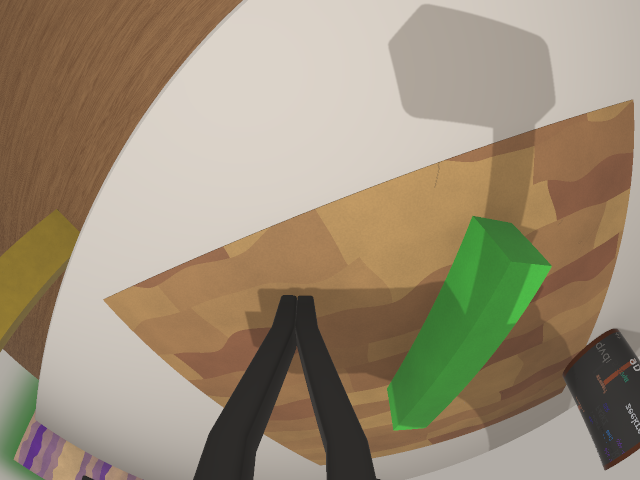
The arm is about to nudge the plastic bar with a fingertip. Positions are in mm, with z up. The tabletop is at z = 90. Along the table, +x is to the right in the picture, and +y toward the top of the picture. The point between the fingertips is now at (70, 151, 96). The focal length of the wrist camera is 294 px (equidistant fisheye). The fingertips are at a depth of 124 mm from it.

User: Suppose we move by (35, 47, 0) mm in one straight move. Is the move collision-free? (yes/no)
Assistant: yes

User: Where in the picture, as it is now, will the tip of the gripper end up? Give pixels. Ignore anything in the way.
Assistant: (394, 212)

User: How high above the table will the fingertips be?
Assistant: 6 mm

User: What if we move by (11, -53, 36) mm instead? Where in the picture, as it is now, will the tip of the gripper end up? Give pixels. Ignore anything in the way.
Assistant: (323, 432)

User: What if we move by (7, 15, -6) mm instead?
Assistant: (314, 273)
